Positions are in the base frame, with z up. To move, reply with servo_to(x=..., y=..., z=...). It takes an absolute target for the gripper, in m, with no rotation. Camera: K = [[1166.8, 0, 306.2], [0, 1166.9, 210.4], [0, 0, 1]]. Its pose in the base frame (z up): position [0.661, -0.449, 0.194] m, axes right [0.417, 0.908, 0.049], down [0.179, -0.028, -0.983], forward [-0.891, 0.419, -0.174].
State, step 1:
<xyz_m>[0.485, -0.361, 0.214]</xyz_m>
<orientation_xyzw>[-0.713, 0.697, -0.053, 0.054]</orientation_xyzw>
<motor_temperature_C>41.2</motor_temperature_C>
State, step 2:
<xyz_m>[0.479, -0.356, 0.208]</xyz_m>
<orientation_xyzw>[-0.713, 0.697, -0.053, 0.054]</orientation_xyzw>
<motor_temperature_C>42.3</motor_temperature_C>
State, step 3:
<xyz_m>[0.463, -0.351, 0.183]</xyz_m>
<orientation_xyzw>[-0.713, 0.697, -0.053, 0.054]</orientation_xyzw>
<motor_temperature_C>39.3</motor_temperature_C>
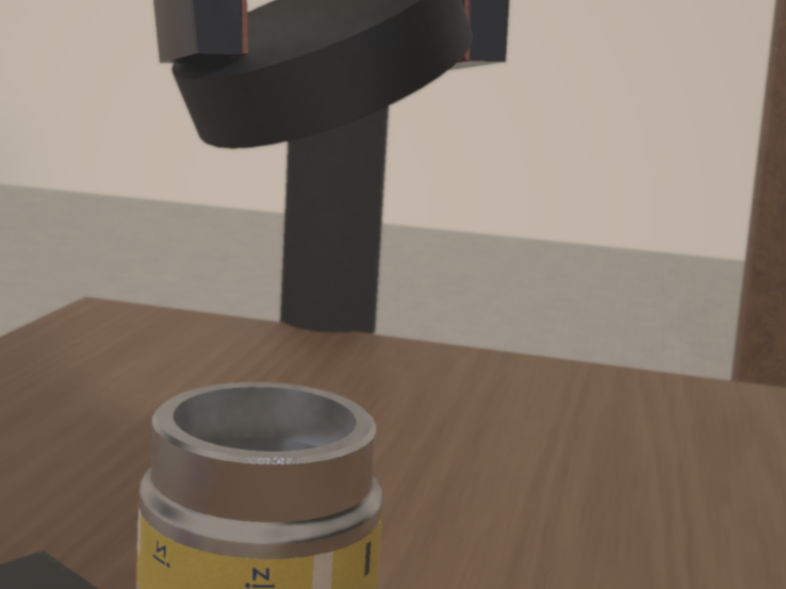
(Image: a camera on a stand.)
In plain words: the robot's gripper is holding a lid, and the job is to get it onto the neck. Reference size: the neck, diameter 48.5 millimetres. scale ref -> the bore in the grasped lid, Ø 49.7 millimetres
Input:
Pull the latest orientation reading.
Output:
[-0.713, 0.697, -0.053, 0.054]
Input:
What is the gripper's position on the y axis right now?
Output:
-0.351
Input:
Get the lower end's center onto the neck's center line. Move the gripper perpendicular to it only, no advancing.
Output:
servo_to(x=0.440, y=-0.352, z=0.183)
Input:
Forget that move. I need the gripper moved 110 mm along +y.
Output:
servo_to(x=0.463, y=-0.241, z=0.183)
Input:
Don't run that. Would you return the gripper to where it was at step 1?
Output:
servo_to(x=0.485, y=-0.361, z=0.214)
